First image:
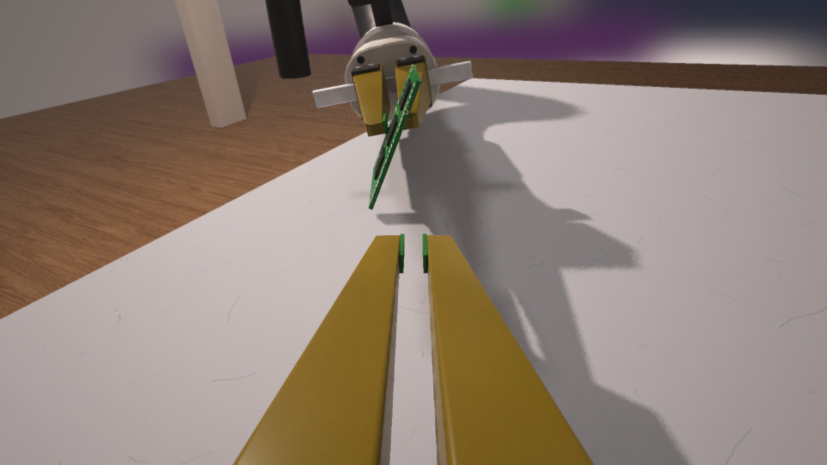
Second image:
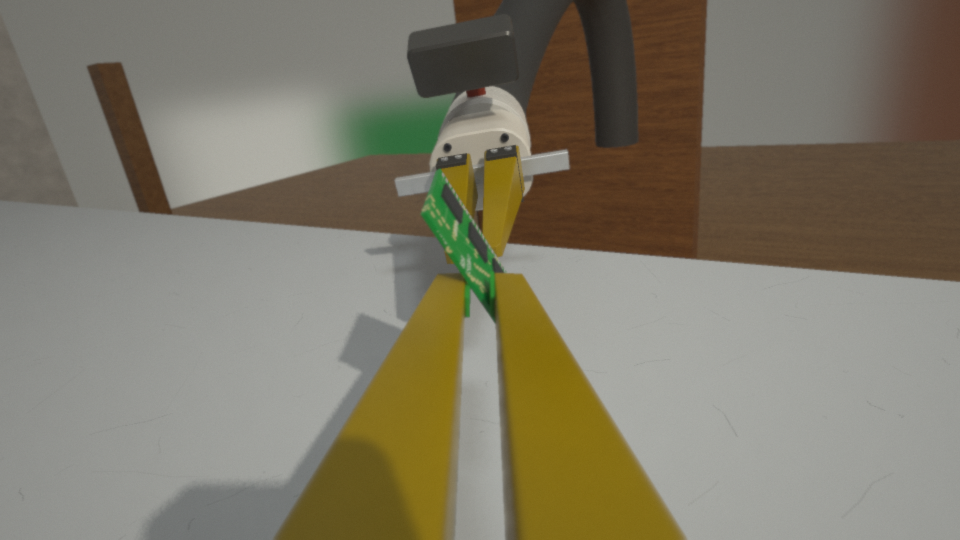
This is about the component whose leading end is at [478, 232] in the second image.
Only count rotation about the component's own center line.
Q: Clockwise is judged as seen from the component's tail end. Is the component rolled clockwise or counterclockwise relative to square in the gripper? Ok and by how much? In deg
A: 31.3° counterclockwise
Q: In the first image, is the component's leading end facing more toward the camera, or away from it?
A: Toward
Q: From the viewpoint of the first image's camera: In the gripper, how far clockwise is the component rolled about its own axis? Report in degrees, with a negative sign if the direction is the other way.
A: +31.3
